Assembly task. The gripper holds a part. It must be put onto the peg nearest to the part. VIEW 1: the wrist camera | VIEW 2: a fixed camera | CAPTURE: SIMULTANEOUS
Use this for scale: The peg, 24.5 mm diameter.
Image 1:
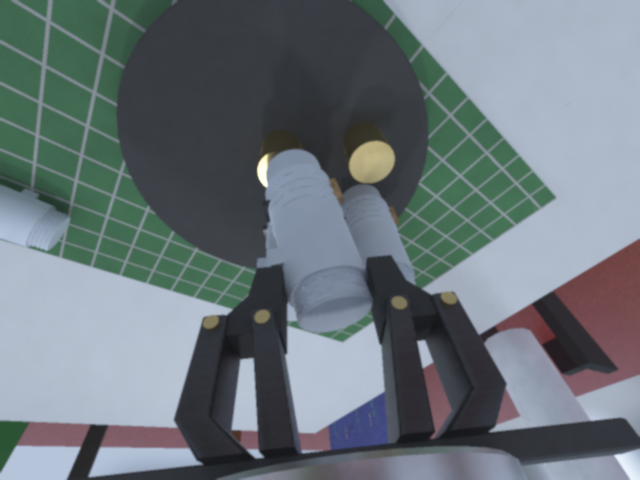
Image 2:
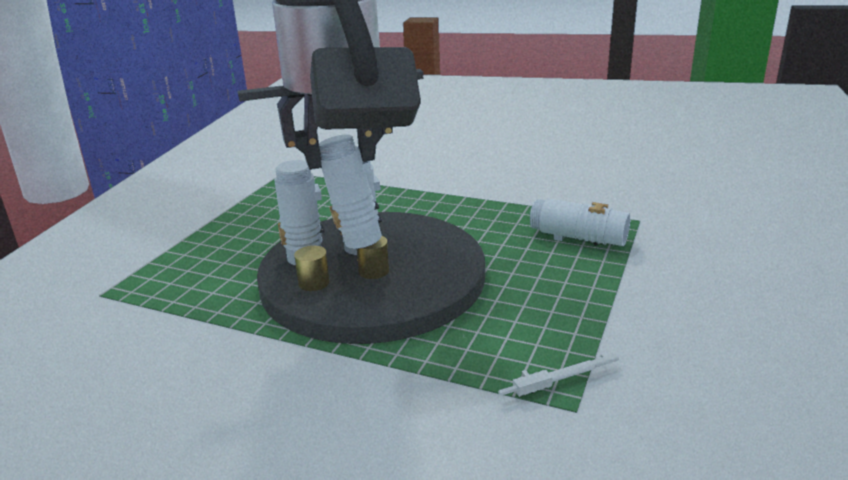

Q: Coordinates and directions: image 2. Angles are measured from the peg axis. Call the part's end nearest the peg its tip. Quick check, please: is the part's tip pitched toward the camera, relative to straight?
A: Yes
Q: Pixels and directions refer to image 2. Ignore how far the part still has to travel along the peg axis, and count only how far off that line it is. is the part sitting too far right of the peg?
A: no
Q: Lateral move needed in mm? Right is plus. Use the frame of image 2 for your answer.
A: 6.2 mm
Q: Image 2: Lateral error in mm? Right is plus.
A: -6.2 mm
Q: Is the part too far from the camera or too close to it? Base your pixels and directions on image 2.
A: Too close to the camera, by 1.4 mm.
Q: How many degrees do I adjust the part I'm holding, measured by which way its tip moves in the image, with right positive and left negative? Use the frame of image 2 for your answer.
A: -10°
